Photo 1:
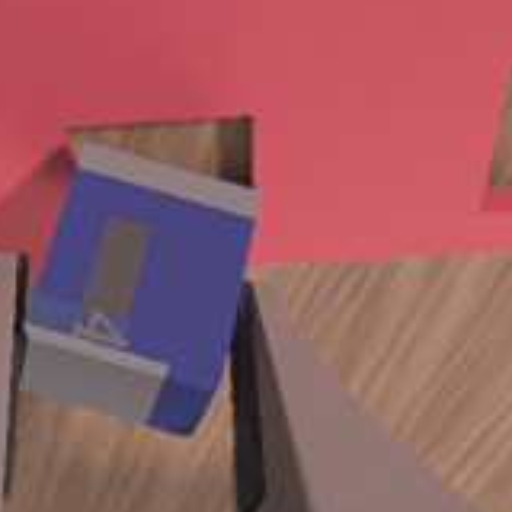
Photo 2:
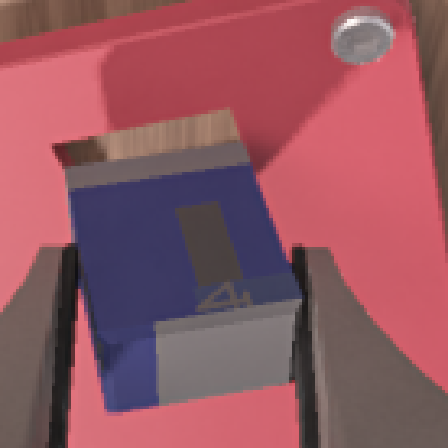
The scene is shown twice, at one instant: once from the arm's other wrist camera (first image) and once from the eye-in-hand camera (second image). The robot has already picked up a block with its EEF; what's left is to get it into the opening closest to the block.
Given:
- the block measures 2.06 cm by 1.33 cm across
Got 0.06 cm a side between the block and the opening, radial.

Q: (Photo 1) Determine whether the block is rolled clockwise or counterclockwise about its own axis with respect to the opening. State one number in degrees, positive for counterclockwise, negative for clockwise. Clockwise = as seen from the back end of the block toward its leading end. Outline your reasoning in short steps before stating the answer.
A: Across its leading end, its midline runs from [87, 173] to [240, 218]
Matched to the opening, that would run from [86, 186] to [242, 204]
So it's rolled about 15° clockwise
So: -15

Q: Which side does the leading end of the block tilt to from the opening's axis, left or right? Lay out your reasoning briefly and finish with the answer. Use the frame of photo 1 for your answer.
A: Leading end at [163, 195]
20 mm back along its center line: [124, 337]
If it were straight, that would be at [166, 335]
The difference has a component of 42.6 px left
At about 9.41 px/mm, that's 42.6 / 9.41 = 4.5 mm
Its back end leans asin(4.5 / 20) = 13° that way, so its leading end points right
So: right

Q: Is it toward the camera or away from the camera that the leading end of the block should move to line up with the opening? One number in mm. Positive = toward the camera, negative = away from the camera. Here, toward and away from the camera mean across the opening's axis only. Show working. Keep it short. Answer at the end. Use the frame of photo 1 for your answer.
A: Photo 1: leading end at [163, 195], opening at [162, 166]
Photo 2: leading end at [153, 192], opening at [156, 168]
Let g be the gap along the axis, d the offset away from photo 1's camera, and s the offset to the right in photo 1
s ≈ 0.1 mm
In photo 1 it looks 3.4 mm out along the axis: 0.72 g + 0.7 d = 3.4
In photo 2 it looks 2.8 mm out along the axis: 0.73 g - 0.66 d + 0.17 s = 2.8
Solving: g = 4.3 mm, d = 0.5 mm
So: 0.5
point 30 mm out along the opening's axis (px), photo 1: [166, 378]
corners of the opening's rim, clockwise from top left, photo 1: [62, 127], [254, 115], [255, 201], [78, 212]
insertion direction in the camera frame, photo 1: [0.01, -0.79, 0.61]
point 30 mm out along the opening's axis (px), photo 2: [151, 381]
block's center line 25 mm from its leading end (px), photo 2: [200, 353]
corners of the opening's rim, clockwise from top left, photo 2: [49, 144], [230, 108], [258, 191], [90, 221]
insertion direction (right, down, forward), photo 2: [0.01, -0.79, 0.61]
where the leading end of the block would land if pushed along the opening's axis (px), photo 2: [154, 165]
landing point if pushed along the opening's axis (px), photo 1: [163, 169]
